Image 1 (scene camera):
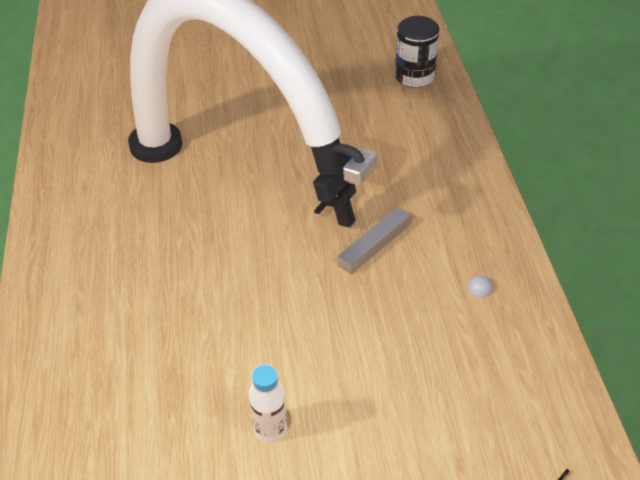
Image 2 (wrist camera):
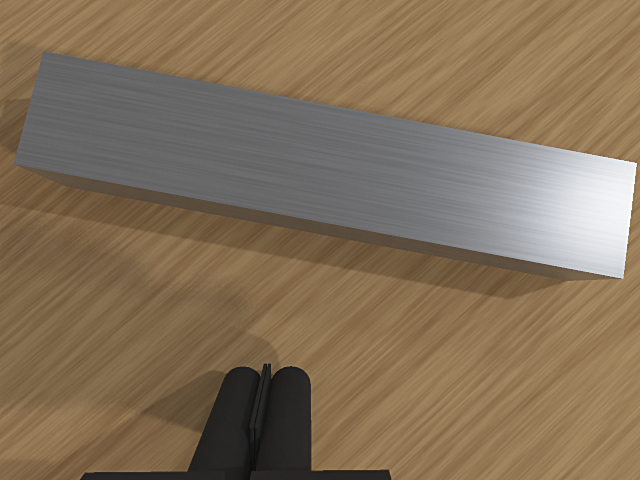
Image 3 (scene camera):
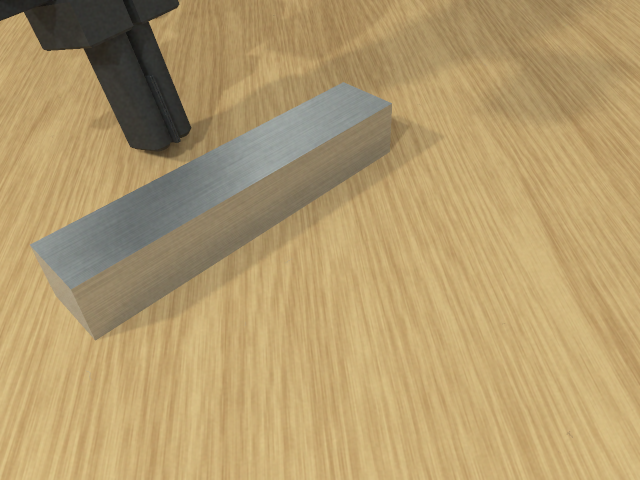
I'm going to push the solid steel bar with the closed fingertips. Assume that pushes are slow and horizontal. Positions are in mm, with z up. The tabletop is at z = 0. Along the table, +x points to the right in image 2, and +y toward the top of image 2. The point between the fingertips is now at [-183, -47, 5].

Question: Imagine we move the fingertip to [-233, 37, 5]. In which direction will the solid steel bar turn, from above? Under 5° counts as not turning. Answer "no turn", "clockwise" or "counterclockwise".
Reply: clockwise
